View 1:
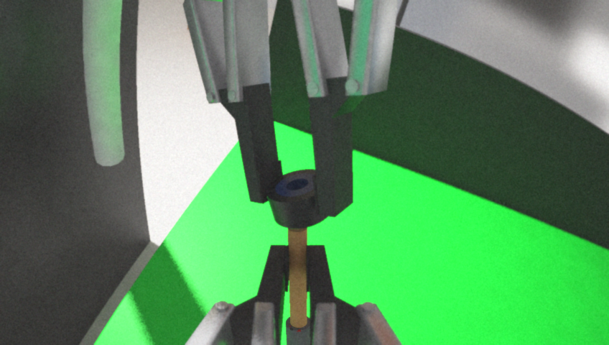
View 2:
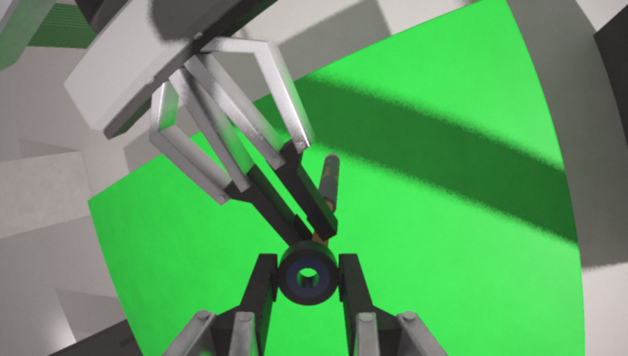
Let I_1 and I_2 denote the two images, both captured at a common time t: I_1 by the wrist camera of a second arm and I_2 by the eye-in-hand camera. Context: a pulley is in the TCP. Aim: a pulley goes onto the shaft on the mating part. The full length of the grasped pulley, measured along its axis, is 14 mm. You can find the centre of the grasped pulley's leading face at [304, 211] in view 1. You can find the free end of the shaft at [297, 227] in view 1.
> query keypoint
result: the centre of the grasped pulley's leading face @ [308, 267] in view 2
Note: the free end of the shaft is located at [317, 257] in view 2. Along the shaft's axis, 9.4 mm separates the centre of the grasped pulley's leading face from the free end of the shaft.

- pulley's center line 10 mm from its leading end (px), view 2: [308, 275]

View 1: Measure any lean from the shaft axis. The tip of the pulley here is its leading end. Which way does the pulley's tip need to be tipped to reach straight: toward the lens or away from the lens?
Toward the lens, by 8°.

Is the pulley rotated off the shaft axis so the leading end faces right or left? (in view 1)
right

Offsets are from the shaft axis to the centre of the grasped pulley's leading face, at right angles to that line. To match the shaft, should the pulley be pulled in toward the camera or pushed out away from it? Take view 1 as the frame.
Pushed out

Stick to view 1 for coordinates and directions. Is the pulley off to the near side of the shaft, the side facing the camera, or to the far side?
near
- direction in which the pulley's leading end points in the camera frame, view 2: [0.00, -0.11, 0.99]
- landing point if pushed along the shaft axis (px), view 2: [310, 256]
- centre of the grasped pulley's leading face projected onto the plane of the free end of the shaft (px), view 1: [304, 229]
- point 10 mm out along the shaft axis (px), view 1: [297, 208]
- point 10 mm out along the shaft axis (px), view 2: [316, 268]
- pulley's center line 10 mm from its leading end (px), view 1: [299, 192]
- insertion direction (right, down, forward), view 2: [0.09, -0.34, 0.94]
